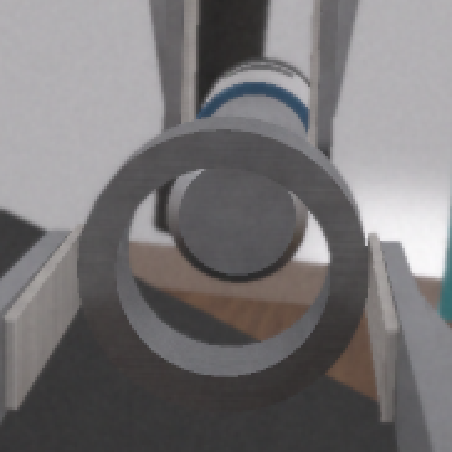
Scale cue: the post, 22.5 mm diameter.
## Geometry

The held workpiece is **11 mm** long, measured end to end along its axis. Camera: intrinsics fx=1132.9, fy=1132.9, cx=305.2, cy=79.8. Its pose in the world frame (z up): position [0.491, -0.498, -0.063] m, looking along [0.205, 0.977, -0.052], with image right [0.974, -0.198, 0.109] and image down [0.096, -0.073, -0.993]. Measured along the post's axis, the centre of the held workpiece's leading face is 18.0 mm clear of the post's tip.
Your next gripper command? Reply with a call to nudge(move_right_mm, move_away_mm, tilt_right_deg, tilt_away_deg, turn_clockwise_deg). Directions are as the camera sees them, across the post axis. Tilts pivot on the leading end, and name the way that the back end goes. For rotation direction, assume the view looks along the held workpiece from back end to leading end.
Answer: nudge(0.0, 0.0, 0, 0, 0)

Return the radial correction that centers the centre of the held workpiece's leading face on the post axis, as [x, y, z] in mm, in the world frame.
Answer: [0.0, 0.0, 0.0]

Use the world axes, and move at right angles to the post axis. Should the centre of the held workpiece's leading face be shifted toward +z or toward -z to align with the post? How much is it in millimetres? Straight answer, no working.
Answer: 0.0 mm

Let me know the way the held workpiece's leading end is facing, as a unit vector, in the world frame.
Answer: [0.19, 0.98, 0.08]
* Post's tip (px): (237, 217)
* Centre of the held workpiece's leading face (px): (229, 250)
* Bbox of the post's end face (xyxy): [179, 160, 295, 274]
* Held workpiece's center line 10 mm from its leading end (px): (223, 271)
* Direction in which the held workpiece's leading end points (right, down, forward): [0.00, -0.13, 0.99]
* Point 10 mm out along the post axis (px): (232, 235)
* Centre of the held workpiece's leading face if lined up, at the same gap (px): (229, 250)
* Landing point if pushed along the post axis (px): (237, 217)
